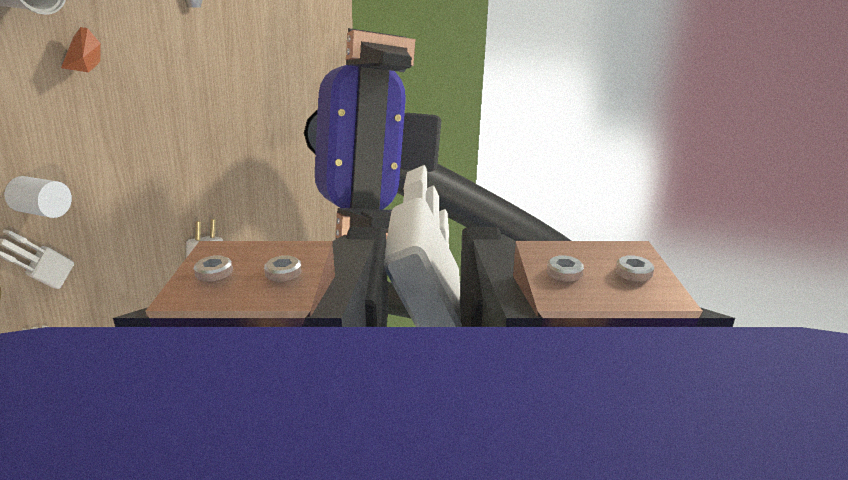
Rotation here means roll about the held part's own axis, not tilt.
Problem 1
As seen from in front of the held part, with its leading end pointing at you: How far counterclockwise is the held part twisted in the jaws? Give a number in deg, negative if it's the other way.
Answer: -24
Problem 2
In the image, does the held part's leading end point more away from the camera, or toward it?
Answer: Away
